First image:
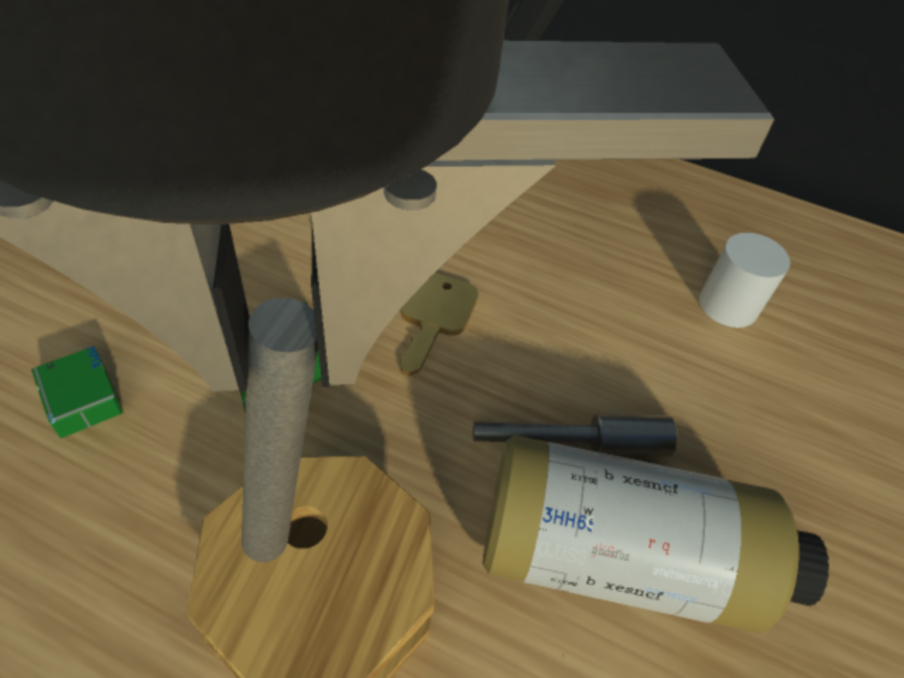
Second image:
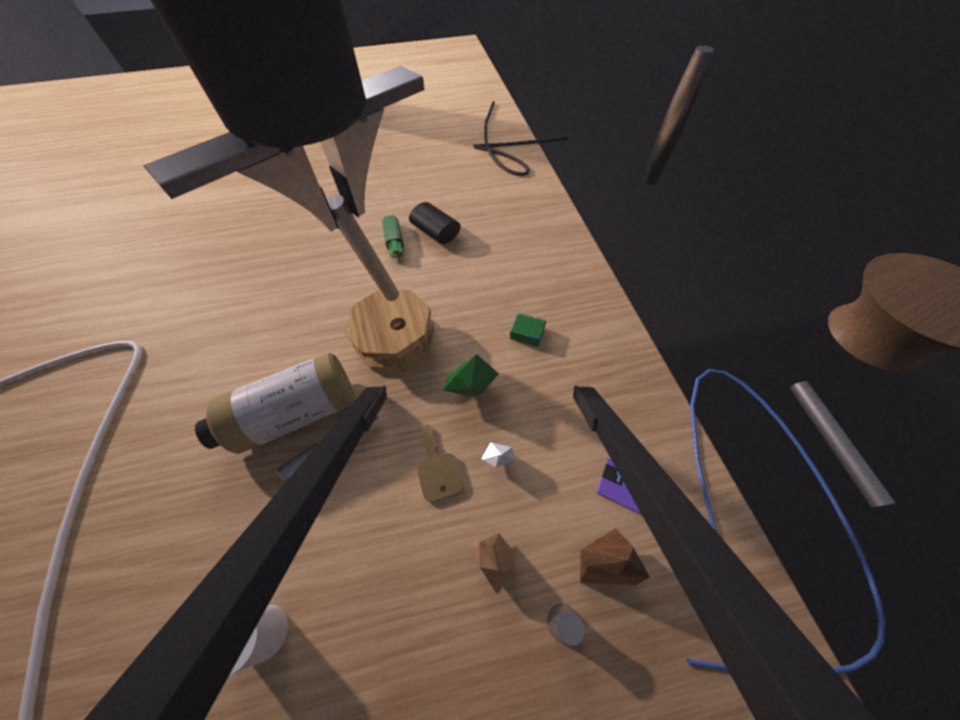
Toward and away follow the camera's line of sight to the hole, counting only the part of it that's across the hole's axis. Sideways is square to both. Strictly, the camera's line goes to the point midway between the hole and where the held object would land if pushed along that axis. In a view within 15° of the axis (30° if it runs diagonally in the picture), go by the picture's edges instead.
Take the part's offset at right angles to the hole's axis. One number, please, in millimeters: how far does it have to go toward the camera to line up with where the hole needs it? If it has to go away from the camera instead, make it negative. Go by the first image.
-8 mm
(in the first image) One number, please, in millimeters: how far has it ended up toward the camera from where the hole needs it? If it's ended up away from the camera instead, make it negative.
+8 mm
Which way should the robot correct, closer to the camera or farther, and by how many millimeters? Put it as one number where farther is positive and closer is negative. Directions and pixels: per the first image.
+8 mm
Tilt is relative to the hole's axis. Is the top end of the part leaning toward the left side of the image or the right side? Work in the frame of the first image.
Right side
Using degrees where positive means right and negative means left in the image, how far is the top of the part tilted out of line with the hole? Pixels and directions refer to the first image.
9°
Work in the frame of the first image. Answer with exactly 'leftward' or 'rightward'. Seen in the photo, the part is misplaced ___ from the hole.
leftward
